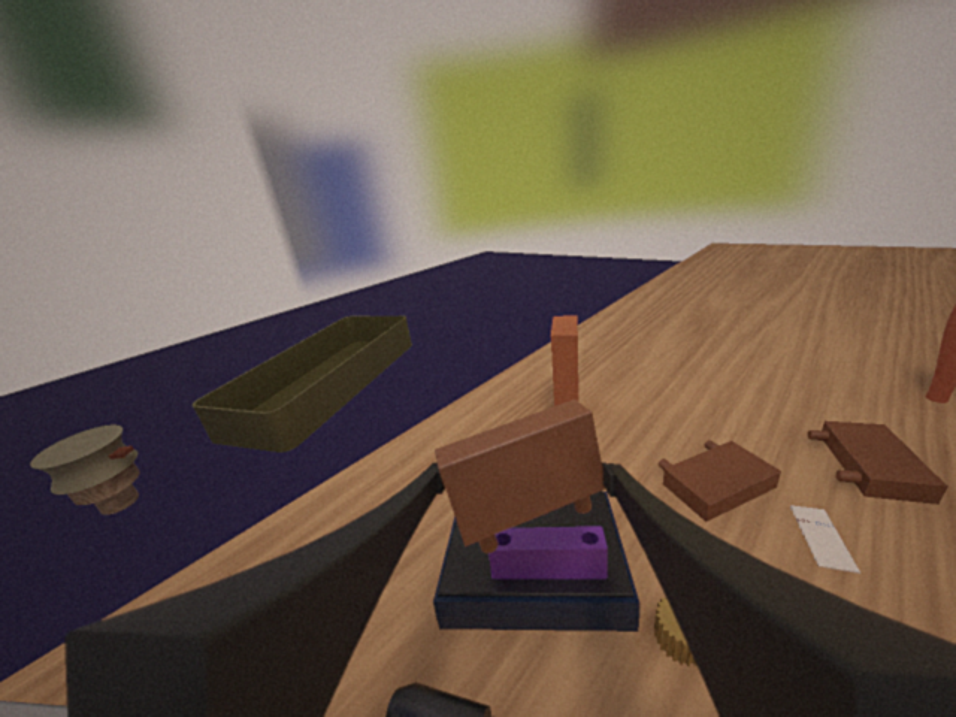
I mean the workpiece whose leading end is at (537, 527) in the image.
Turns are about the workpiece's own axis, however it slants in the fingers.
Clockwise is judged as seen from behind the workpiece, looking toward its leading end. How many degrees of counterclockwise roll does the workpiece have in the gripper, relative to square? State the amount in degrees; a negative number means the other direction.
20
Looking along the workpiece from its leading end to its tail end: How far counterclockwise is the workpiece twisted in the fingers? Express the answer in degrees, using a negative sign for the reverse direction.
-20
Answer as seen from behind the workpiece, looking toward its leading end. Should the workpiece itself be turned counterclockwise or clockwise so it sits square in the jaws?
clockwise
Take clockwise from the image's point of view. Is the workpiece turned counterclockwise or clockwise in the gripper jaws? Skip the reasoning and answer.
counterclockwise
